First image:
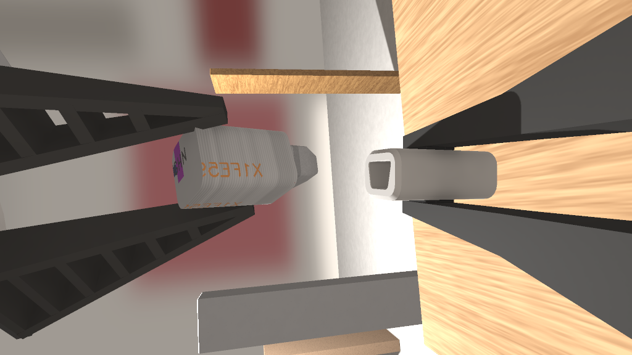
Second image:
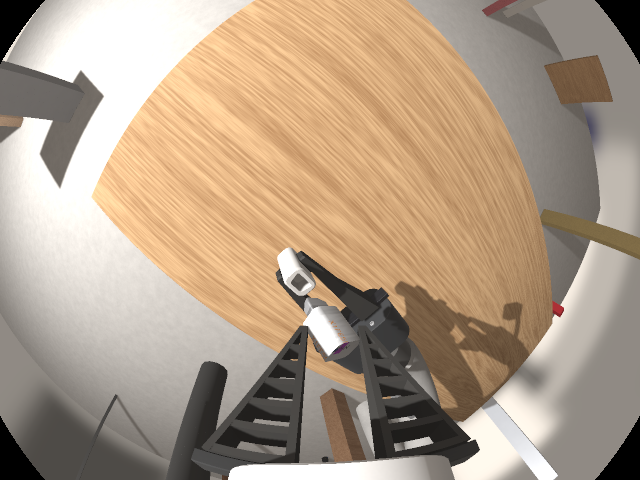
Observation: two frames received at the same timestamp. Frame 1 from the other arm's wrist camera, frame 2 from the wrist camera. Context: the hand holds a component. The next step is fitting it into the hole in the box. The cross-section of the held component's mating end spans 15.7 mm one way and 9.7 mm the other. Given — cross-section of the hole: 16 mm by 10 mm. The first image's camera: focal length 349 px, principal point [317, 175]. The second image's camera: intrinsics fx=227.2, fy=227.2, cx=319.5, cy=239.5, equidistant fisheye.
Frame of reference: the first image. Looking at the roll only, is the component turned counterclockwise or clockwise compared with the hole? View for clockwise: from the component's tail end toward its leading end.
Counterclockwise
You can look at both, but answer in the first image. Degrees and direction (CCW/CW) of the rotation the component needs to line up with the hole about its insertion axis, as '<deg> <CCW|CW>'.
25.0 CW
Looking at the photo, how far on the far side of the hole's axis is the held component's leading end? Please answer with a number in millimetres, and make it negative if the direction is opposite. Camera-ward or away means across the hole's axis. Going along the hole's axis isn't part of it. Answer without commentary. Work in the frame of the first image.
0.3
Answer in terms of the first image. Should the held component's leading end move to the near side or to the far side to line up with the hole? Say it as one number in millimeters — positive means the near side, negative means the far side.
0.3
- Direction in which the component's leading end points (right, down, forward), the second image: [-0.47, -0.54, 0.69]
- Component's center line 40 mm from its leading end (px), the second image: [341, 348]
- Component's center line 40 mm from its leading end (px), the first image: [192, 167]
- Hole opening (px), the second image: [300, 283]
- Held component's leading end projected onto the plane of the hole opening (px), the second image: [301, 281]
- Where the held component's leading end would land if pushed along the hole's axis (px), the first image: [378, 170]
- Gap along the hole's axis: 26.4 mm
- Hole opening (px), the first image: [378, 174]
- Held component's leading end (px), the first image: [309, 169]
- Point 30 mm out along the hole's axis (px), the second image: [310, 306]
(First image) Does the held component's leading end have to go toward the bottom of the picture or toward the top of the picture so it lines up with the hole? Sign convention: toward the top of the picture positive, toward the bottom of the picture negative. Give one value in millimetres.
-1.7
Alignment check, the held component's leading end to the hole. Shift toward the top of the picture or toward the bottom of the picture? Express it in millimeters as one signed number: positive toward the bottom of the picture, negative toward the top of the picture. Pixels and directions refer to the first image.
1.7
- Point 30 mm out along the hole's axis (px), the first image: [299, 174]
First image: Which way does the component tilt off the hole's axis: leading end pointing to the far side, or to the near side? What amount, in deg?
Far side, 20.1°
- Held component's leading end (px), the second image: [310, 301]
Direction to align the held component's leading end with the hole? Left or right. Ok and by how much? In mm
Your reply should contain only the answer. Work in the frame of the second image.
Left, 1.5 mm
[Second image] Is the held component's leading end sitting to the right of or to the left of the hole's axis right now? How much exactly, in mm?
Right, 1.5 mm
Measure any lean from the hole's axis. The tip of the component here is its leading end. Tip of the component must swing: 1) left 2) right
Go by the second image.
2
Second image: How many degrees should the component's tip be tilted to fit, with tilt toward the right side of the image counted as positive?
6.8°
